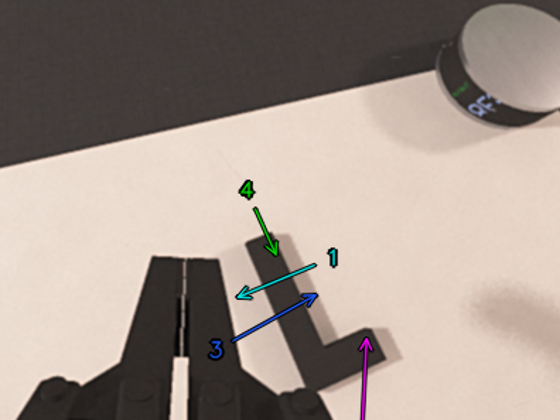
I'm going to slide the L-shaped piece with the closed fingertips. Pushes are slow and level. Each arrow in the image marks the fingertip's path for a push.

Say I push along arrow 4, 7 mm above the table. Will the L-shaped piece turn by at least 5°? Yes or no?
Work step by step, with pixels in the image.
The push goes from [255, 208] to [275, 254].
In the image, it goes mostly down.
The center of mass is at [304, 318].
The push's line passes through the center of mass.
Pushing down, through the center of mass, slides it with almost no turn.
Answer: No
